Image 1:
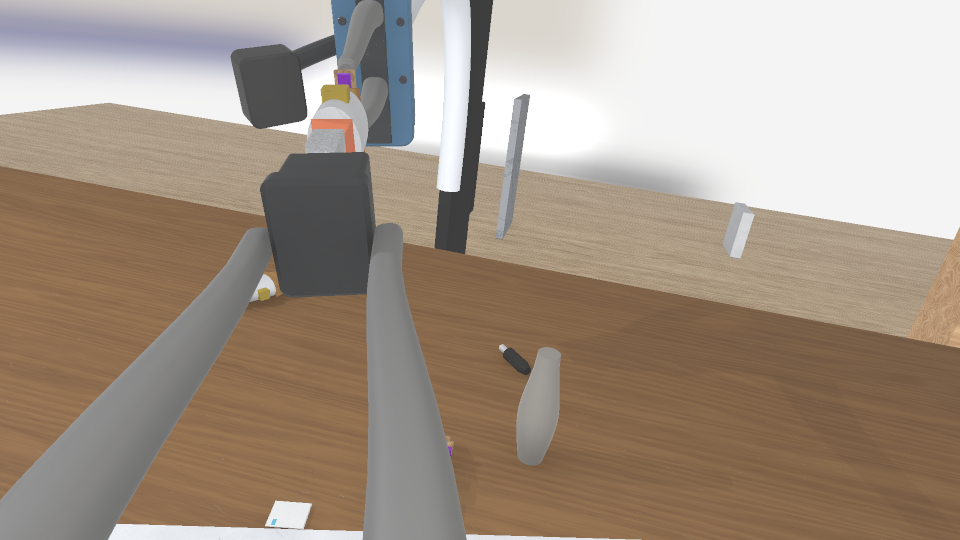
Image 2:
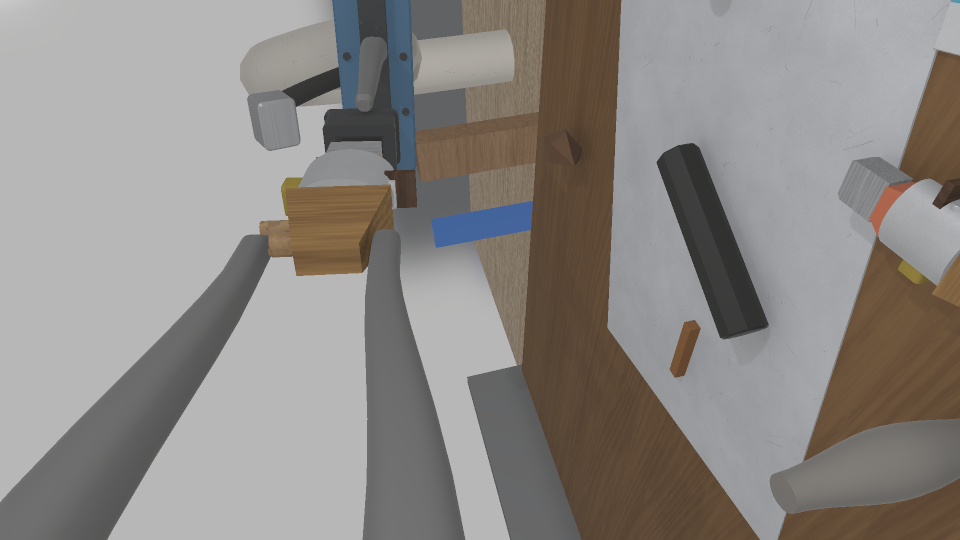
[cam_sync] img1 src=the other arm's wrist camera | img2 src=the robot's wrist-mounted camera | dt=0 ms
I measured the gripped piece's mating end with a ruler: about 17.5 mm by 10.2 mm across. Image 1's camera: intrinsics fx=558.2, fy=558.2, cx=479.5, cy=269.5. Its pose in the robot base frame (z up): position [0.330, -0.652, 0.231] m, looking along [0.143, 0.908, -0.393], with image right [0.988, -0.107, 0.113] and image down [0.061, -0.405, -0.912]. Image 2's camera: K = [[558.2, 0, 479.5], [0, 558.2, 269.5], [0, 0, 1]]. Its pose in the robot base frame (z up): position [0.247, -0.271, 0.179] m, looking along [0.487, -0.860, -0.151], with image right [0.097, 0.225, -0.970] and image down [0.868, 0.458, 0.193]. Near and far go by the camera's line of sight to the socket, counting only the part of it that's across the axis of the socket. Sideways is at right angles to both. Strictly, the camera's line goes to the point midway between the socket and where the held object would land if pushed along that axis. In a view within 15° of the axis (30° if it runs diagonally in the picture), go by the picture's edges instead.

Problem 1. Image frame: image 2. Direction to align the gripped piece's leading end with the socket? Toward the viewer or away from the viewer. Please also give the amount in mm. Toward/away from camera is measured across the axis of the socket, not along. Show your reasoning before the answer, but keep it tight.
Tip at (358, 153), socket at (360, 150)
Gap along the axis ≈ 27.3 mm
Pushed straight in, it lands at (362, 133)
Its miss has a component of 17.4 px toward the viewer
Scale that way ≈ 2.4 px/mm
Offset = 17.4 / 2.4 = 7.2 mm
Answer: Away, 7.2 mm
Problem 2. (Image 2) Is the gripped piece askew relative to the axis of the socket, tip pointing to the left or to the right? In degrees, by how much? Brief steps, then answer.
Tip at (358, 153)
50 mm back along its center line: (342, 206)
If it were straight, that would be at (346, 204)
The difference has a component of 3.6 px to the left
At about 3.65 px/mm, that's 3.6 / 3.65 = 1.0 mm
Its rear end leans asin(1.0 / 50) = 1° that way, so its tip points to the right
Answer: Right, 1°
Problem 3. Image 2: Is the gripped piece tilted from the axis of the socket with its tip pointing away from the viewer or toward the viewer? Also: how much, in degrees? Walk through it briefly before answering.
If it were straight, the gripped piece would be seen about 17° from end-on
It's seen about 18° from end-on
Its rear end leans 18 - 17 = 1° away from the viewer, so its tip points toward the viewer
Answer: Toward, 1°
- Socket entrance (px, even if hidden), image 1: (334, 203)
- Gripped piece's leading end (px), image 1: (323, 174)
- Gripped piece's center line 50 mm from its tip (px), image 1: (343, 127)
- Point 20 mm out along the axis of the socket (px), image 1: (343, 177)
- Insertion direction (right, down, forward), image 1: [0.09, 0.50, -0.86]
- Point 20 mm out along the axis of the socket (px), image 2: (357, 166)
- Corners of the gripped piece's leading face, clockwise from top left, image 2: (335, 141), (378, 140), (380, 164), (338, 165)
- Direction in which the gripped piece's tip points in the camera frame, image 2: [-0.10, -0.49, 0.87]
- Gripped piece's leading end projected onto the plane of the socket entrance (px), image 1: (308, 208)
